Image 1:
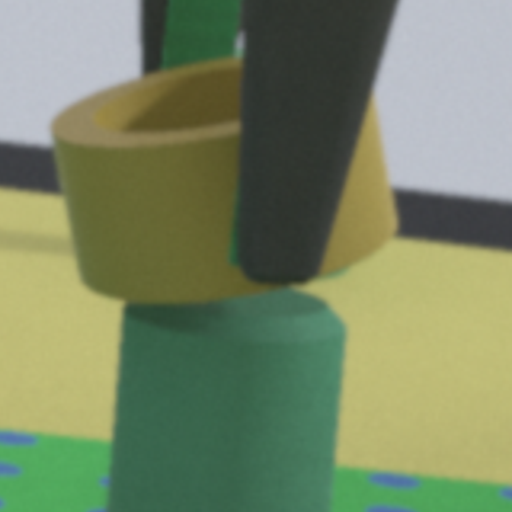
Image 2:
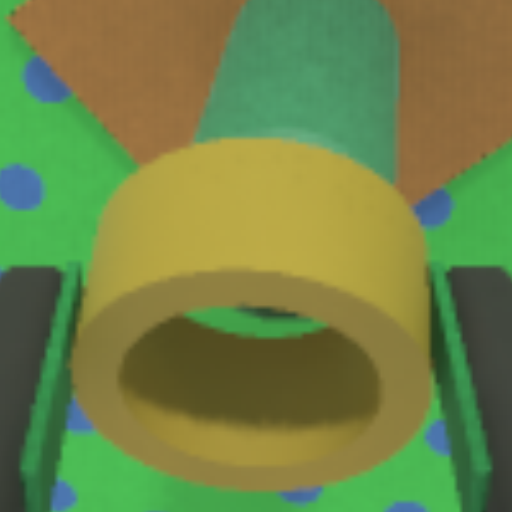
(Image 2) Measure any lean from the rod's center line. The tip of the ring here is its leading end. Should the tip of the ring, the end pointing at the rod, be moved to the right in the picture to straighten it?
Yes

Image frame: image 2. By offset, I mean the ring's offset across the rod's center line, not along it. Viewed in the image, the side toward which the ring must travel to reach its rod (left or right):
Right

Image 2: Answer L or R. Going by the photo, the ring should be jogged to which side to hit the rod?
R

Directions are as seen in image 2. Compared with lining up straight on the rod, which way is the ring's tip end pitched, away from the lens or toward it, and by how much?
Toward the lens, 15°

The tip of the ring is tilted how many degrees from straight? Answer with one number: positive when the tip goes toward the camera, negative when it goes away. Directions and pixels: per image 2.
+15°
